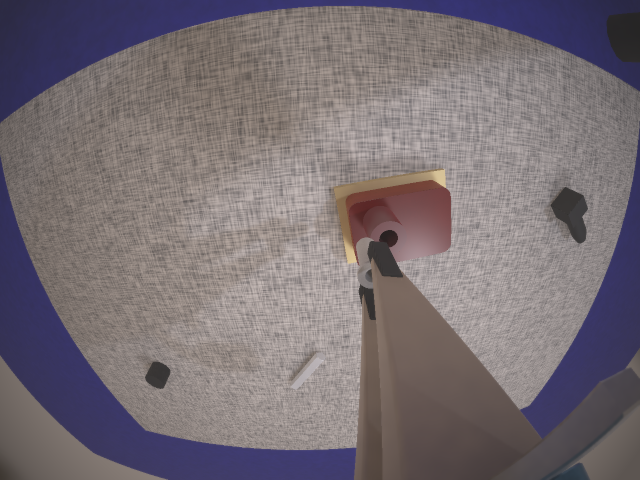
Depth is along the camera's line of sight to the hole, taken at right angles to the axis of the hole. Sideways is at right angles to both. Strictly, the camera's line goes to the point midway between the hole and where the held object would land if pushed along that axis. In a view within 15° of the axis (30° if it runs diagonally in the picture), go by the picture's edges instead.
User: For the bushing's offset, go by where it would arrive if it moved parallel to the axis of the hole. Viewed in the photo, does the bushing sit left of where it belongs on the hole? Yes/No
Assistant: Yes

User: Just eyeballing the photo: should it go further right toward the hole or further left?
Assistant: It should go further right.

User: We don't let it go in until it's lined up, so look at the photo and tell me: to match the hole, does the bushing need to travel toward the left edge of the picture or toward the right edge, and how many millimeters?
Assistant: Toward the right edge, 15 mm

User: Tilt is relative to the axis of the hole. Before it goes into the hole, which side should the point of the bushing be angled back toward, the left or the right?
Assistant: It should be angled back toward the left.
